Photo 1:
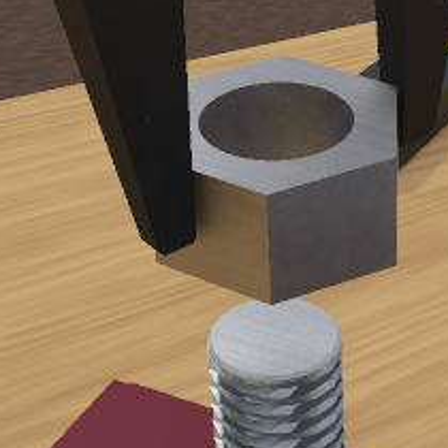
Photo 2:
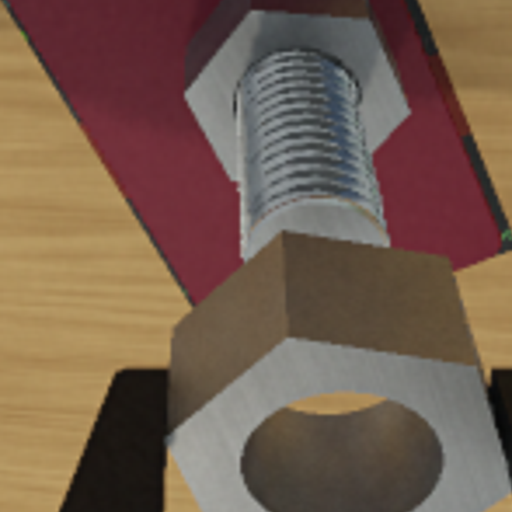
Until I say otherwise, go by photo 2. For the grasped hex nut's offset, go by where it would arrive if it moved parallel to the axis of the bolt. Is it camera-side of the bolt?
Yes.
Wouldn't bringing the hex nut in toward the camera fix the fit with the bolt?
No
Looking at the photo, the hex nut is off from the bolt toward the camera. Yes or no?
Yes
